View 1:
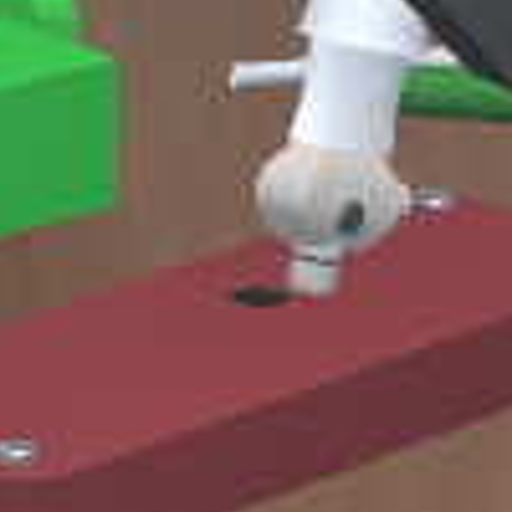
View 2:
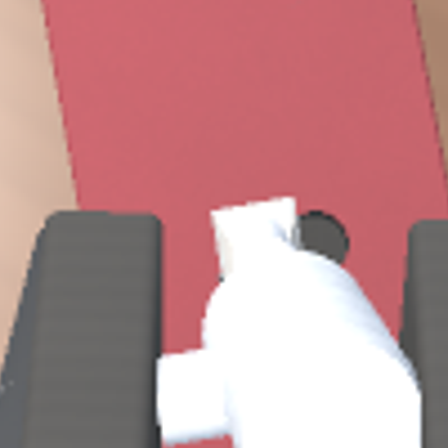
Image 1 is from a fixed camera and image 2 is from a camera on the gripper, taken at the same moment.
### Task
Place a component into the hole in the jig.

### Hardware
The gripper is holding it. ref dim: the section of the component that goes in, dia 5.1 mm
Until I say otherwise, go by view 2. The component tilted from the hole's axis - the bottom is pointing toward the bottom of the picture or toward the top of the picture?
up
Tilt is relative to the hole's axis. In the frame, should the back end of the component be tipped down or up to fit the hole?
up
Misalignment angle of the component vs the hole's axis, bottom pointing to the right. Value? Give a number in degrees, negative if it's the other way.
-5
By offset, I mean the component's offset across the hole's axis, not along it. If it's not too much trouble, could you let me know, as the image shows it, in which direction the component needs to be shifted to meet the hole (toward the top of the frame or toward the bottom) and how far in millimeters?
Toward the top of the frame, 2.2 mm
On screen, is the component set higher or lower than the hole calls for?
lower
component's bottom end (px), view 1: [309, 290]
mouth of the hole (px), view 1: [259, 297]
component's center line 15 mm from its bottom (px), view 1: [340, 146]
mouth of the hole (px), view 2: [316, 243]
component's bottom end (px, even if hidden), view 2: [255, 265]
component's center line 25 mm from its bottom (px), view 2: [287, 332]
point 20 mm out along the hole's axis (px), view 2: [326, 220]
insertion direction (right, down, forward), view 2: [0.00, 0.06, 1.00]
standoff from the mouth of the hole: 2.0 mm
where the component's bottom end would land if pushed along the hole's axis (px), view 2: [254, 267]
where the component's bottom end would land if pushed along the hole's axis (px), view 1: [308, 309]
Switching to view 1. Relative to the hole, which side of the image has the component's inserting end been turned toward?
Left
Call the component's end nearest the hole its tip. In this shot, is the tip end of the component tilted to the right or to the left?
It's tilted to the left.
